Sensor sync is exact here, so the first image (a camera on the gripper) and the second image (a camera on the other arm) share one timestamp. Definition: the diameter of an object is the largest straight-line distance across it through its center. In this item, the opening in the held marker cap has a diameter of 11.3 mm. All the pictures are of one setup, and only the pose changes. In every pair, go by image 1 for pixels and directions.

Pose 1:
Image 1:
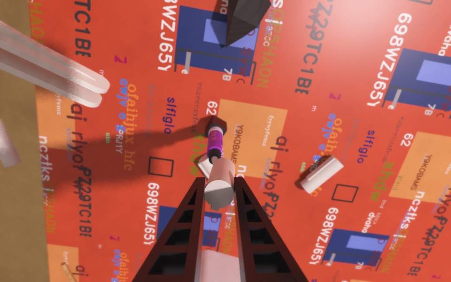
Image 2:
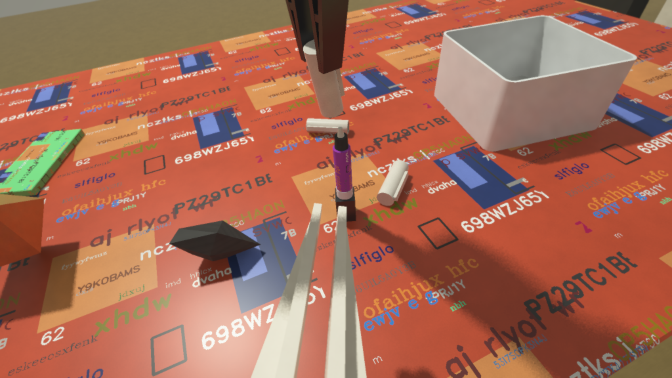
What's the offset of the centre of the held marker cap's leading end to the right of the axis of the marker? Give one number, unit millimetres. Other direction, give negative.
6.2
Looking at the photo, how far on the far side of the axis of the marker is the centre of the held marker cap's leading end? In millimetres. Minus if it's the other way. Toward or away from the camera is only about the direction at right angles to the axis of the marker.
-1.5

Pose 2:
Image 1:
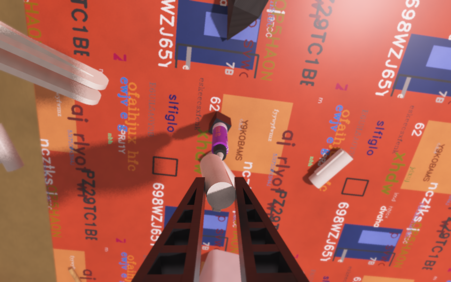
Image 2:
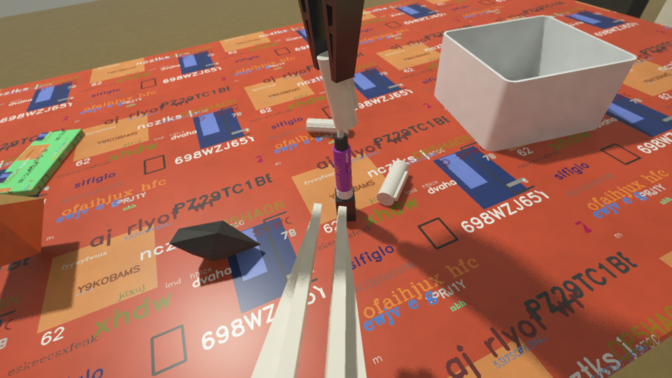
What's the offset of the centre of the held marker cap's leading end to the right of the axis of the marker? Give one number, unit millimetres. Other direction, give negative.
-5.7
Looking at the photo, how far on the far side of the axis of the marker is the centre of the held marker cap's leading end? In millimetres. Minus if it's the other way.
1.5

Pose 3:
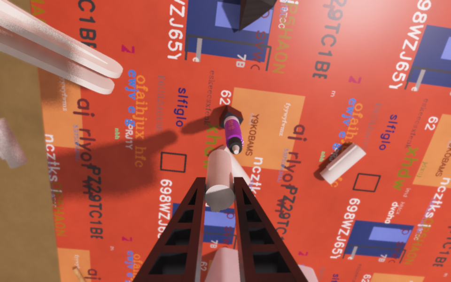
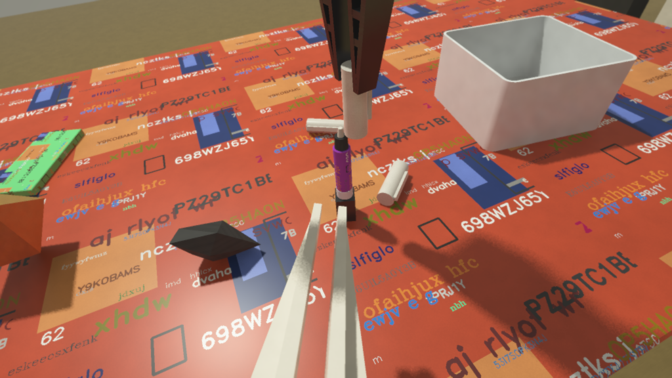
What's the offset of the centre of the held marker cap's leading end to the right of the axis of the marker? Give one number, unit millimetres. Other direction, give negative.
-11.3
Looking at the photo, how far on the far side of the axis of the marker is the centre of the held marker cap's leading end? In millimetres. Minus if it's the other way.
4.2
